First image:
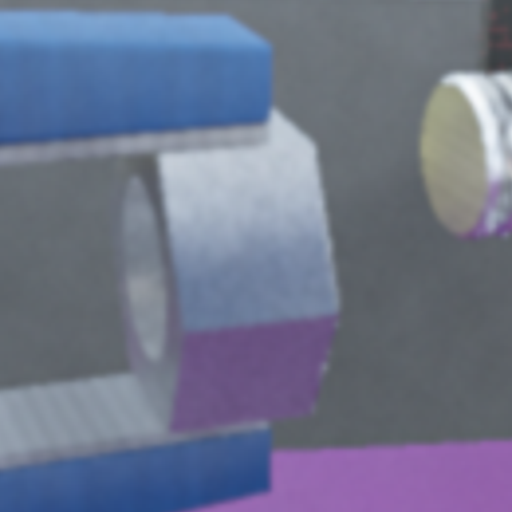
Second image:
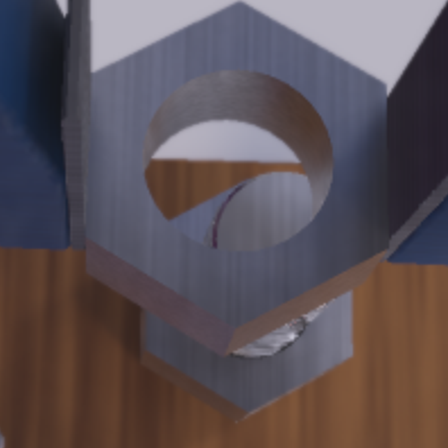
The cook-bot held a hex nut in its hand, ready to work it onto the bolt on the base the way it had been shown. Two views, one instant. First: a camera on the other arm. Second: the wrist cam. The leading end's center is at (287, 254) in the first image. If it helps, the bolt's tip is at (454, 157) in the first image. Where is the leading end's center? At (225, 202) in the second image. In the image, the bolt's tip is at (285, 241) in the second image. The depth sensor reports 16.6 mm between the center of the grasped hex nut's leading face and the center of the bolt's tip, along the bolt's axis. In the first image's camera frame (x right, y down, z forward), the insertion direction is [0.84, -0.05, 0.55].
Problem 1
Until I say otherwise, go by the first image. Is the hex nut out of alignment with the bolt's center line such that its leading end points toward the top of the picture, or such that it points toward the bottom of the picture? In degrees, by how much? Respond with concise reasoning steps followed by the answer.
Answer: Leading end at (287, 254)
10 mm back along its center line: (182, 265)
If it were straight, that would be at (183, 264)
The difference has a component of 1.3 px toward the bottom of the picture
At about 11.21 px/mm, that's 1.3 / 11.21 = 0.1 mm
Its back end leans asin(0.1 / 10) = 1° that way, so its leading end points toward the top of the picture
Final answer: 1° up

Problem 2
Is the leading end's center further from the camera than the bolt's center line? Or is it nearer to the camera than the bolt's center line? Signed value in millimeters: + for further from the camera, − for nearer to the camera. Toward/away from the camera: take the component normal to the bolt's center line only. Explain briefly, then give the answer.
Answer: The first image: leading end at (287, 254), bolt at (454, 157)
The second image: leading end at (225, 202), bolt at (285, 241)
Let g be the gap along the axis, d the offset away from the first image's camera, and s the offset downward in the first image
s ≈ 7.6 mm
In the first image it looks 16.0 mm out along the axis: 0.9 g + 0.43 d - 0.01 s = 16.0
In the second image it looks -6.7 mm across the axis (right is positive): -0.8 d - 0.6 s = -6.7
Solving: g = 16.6 mm, d = 2.7 mm
Final answer: 2.7

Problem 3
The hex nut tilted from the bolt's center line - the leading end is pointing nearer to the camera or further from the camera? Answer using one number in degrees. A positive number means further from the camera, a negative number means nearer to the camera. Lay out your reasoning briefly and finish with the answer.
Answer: If it were straight, the hex nut would be seen about 70° from end-on
It's seen about 73° from end-on
Its back end leans 73 - 70 = 3° further from the camera, so its leading end points nearer to the camera
Final answer: -3

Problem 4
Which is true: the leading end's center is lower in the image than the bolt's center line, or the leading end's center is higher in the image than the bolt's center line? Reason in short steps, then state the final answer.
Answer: Leading end at (287, 254), bolt at (454, 157)
Gap along the axis ≈ 16.6 mm
Pushed straight on, it lands at (449, 238)
Its miss has a component of 80.1 px toward the bottom of the picture
Scale that way ≈ 10.53 px/mm
Offset = 80.1 / 10.53 = 7.6 mm
Final answer: Lower
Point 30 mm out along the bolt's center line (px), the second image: (335, 170)
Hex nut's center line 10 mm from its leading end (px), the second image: (234, 171)
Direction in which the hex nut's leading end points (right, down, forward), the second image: [0.01, 0.30, 0.96]
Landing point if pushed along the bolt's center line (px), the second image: (208, 238)
